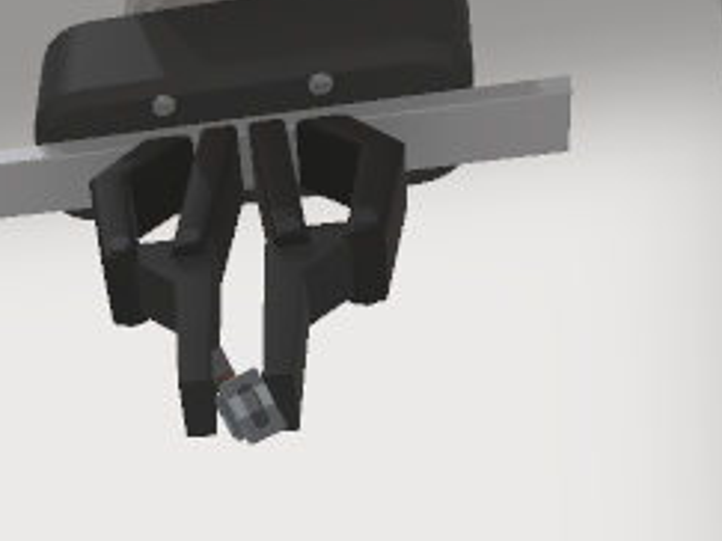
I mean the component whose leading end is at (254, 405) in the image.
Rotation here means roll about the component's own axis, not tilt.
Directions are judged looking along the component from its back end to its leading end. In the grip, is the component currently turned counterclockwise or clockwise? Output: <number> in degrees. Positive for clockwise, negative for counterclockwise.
24
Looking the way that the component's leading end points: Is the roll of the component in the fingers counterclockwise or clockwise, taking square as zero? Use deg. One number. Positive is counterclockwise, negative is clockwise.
-24
